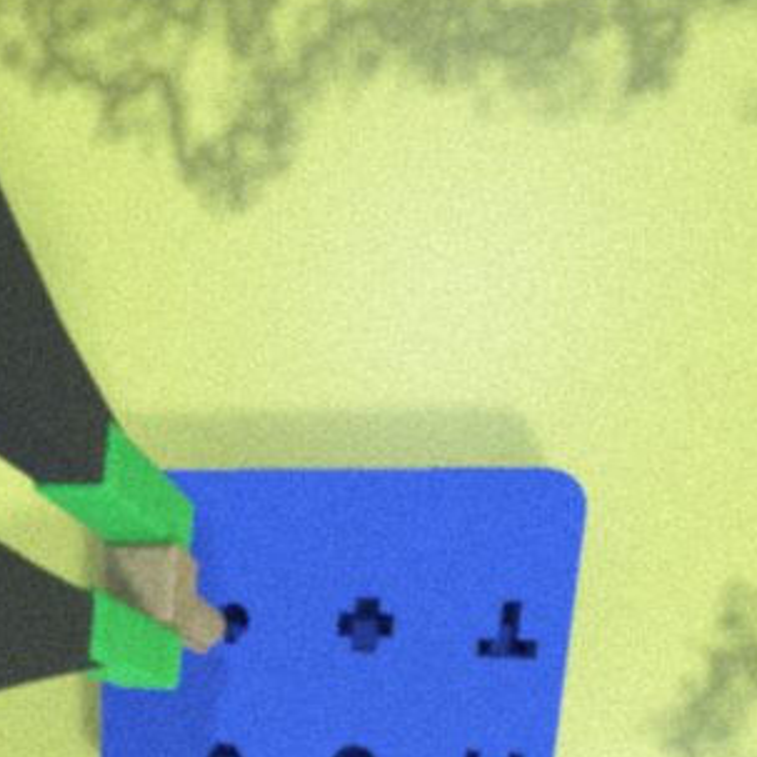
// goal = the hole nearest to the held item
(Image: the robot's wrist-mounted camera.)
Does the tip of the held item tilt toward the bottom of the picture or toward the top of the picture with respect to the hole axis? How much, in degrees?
Down, 9 degrees
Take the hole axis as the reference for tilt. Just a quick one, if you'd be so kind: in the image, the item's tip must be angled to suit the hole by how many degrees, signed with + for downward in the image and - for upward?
-9°
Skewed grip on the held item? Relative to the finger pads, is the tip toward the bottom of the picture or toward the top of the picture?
Up
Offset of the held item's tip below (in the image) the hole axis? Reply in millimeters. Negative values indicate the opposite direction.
0.2
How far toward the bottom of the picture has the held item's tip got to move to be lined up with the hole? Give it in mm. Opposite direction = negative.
-0.2
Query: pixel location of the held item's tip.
[205, 626]
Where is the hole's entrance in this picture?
[231, 620]
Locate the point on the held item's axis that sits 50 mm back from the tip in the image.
[151, 590]
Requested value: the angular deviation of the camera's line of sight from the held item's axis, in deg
12 degrees
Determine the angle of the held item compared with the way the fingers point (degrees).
6 degrees
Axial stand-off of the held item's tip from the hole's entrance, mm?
Unclear when looking along the axis: probably 9 to 34 mm. A side view would help.
